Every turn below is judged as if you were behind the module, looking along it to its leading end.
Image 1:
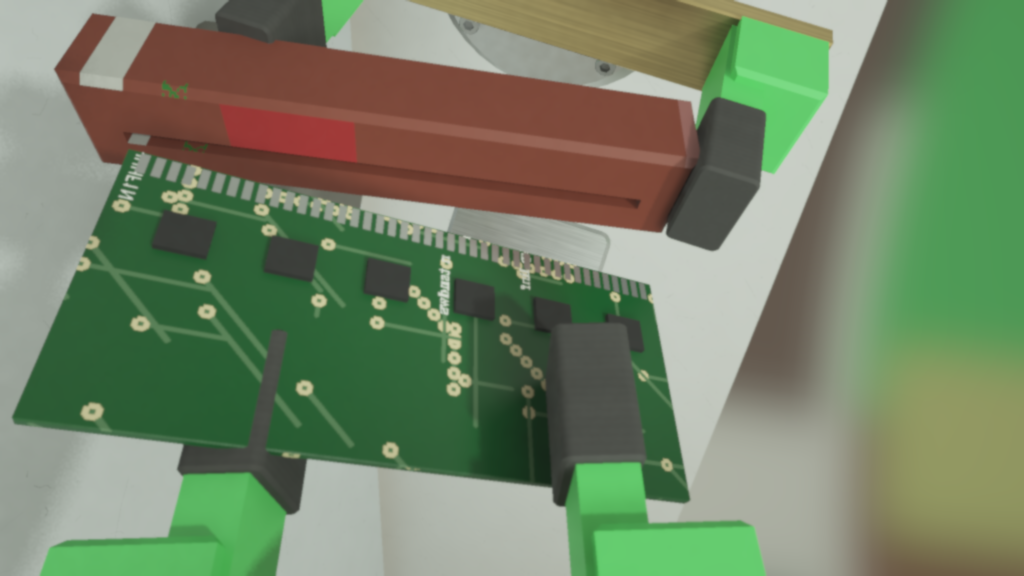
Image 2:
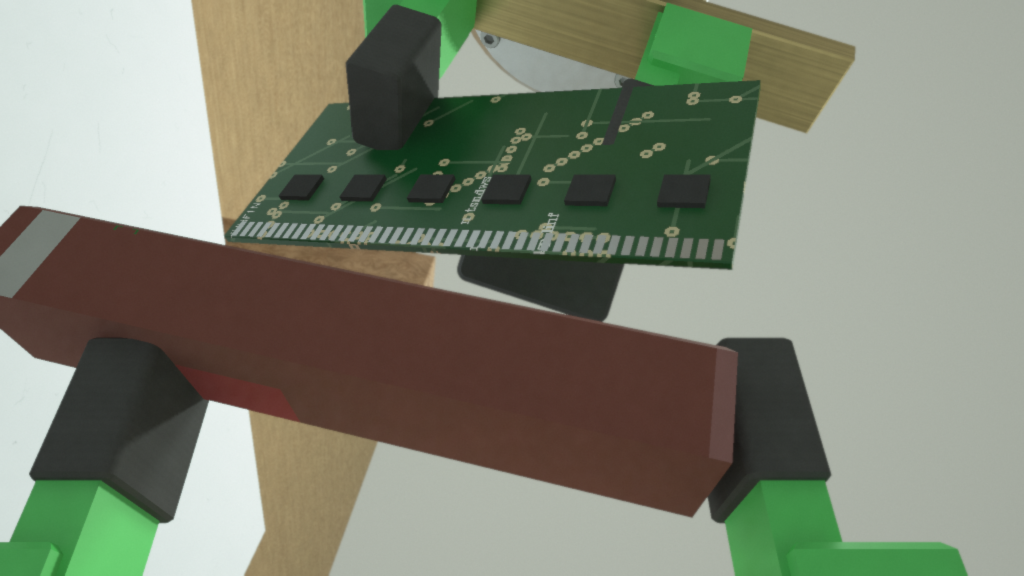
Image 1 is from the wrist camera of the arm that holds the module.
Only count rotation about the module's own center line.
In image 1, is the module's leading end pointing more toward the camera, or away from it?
Away
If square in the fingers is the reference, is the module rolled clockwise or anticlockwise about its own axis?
Clockwise
